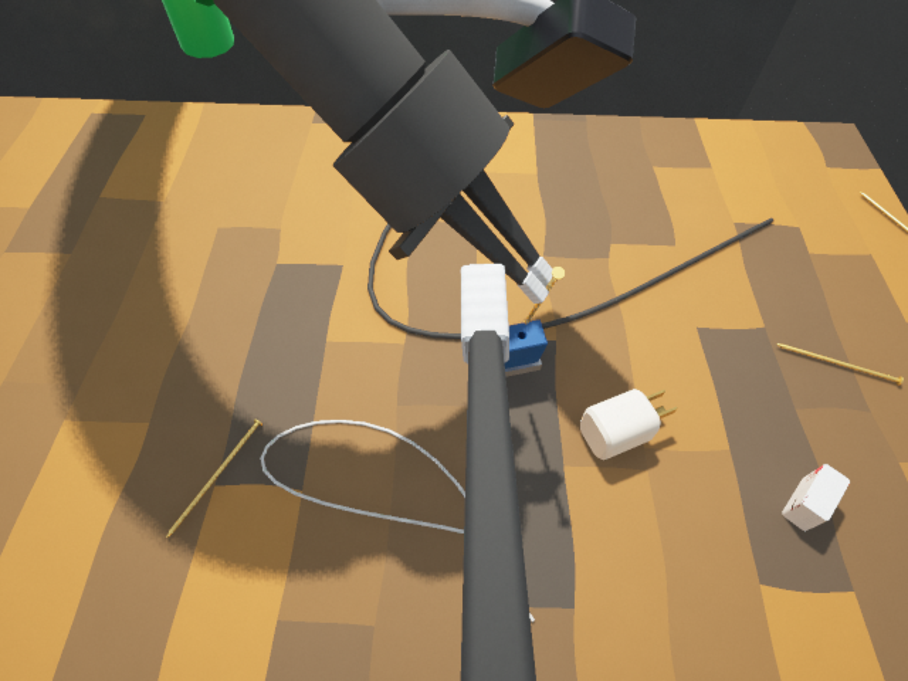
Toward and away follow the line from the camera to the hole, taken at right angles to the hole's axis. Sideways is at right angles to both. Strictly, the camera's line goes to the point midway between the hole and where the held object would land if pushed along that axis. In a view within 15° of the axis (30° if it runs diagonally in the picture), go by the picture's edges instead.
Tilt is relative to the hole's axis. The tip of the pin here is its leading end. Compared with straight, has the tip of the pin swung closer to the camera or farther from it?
farther
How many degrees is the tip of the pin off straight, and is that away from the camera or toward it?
8°, away from the camera
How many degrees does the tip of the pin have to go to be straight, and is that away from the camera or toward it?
8°, toward the camera
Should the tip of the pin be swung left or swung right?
It should be swung right.
